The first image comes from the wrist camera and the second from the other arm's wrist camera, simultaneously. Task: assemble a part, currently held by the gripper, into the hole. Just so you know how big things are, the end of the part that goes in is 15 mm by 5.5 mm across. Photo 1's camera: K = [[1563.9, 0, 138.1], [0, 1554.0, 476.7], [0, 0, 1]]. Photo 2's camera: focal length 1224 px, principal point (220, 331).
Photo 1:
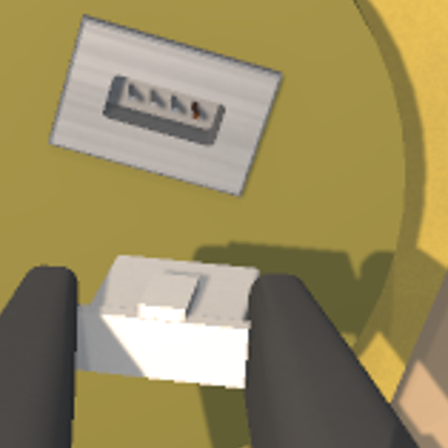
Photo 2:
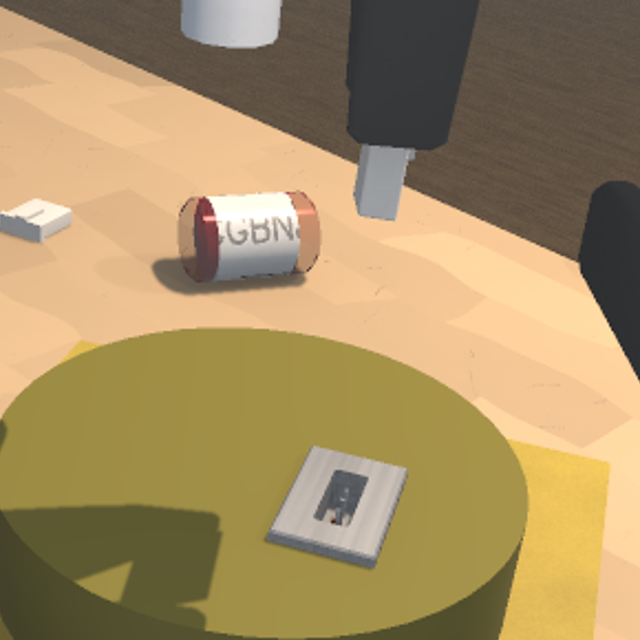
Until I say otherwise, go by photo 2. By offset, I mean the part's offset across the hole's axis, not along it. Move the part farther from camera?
Yes
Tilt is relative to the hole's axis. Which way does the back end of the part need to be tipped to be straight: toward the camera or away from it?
The back end needs to be tipped toward the camera.
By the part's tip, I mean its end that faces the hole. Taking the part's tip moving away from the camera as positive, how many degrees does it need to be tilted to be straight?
11°
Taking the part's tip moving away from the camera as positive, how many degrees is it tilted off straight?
-11°
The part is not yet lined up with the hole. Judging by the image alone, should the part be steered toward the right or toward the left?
Toward the right
